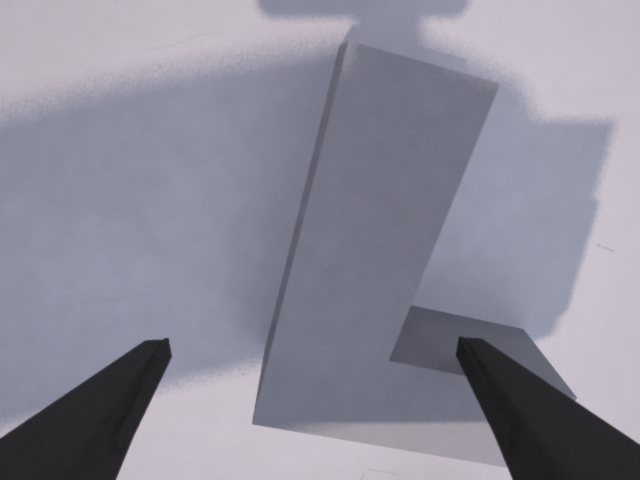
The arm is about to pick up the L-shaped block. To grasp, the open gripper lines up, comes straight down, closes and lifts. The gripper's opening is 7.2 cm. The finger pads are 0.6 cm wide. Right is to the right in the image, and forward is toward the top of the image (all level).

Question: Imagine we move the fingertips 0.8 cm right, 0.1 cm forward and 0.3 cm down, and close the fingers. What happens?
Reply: It's held firmly, and lifts cleanly.

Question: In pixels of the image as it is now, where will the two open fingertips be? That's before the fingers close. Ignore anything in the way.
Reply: [205, 335] and [486, 333]

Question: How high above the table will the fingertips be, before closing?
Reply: 2.5 cm

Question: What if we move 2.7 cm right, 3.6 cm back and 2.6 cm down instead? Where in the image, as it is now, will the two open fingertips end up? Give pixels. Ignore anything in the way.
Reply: [289, 382] and [495, 380]

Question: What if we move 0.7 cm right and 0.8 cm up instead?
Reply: [188, 368] and [496, 366]
